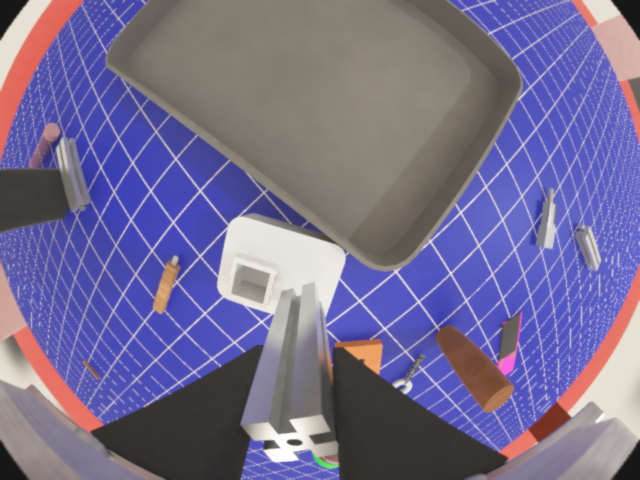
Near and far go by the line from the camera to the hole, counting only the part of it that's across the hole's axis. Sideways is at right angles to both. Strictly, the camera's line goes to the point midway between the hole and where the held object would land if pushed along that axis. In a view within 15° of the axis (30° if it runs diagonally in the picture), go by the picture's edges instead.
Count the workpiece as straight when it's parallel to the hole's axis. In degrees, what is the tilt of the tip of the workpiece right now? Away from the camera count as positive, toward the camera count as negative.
+2°

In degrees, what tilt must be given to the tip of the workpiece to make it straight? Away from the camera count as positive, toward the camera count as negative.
-2°

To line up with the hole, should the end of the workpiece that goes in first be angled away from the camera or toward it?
toward

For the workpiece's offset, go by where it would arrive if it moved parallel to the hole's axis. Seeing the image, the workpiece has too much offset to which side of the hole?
The right

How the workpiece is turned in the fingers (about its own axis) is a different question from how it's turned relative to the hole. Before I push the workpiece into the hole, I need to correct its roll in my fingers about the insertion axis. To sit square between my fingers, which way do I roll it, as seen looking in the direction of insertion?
Clockwise

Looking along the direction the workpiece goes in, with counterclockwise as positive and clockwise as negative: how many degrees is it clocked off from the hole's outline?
34°
